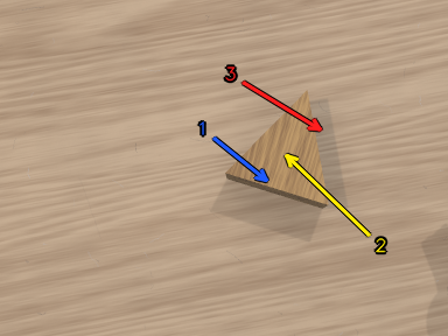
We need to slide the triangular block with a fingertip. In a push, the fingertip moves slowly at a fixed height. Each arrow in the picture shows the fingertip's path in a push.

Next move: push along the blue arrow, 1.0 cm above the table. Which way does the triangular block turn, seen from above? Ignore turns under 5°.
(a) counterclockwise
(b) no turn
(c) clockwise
a
